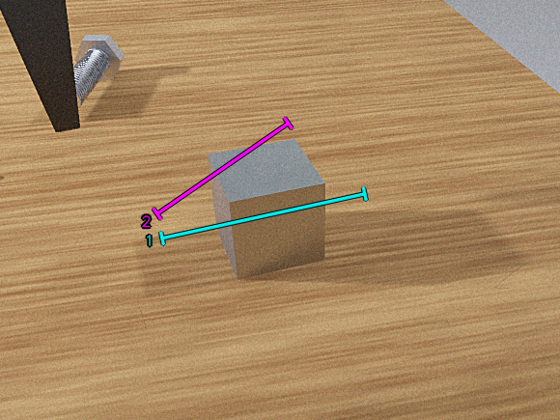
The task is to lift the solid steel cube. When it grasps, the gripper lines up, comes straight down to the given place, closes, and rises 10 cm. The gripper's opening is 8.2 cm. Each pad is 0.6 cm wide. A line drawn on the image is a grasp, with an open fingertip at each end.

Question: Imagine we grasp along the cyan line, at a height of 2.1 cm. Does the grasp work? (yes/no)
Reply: yes
